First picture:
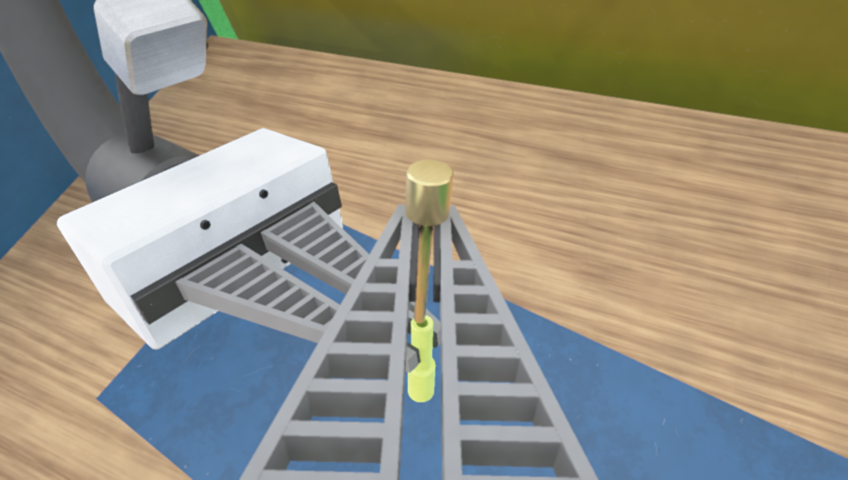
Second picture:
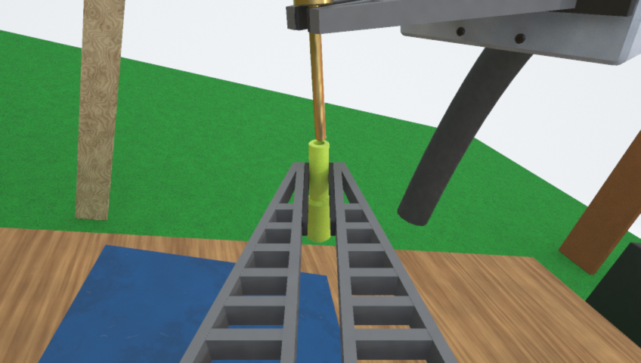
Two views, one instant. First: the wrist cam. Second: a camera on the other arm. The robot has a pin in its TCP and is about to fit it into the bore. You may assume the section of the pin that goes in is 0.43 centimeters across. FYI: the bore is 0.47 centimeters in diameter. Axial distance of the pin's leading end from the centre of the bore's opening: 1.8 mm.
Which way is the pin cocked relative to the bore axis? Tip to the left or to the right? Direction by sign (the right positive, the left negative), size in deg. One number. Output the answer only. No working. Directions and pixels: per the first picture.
-2
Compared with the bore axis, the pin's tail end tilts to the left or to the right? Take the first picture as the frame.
right
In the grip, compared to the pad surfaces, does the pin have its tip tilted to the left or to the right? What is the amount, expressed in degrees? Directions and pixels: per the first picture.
2° left
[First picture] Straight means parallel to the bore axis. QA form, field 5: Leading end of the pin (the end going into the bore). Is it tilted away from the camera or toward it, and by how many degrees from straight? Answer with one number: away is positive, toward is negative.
-2°
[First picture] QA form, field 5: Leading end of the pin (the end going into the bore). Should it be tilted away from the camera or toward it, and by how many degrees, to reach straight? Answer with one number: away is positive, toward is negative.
2°
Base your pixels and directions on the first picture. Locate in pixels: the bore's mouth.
[422, 322]
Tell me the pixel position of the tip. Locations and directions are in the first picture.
[419, 319]
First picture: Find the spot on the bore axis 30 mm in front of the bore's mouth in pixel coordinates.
[423, 264]
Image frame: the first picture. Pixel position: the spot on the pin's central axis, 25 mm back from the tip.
[423, 269]
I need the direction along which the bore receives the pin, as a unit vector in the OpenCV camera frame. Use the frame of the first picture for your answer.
[-0.01, 0.75, 0.66]
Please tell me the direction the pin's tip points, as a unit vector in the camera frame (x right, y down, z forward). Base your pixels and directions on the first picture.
[-0.05, 0.77, 0.63]
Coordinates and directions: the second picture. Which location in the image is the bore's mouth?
[318, 142]
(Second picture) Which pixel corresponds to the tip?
[320, 139]
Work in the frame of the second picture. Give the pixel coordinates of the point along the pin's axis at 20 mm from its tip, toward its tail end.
[318, 89]
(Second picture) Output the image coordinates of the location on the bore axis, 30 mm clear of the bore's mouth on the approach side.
[318, 66]
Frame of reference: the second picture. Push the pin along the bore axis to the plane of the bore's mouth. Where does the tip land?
[320, 143]
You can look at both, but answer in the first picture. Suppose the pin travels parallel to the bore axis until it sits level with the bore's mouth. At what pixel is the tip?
[419, 322]
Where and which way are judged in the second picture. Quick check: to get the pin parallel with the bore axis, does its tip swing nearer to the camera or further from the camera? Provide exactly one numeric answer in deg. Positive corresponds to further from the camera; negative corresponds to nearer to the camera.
1
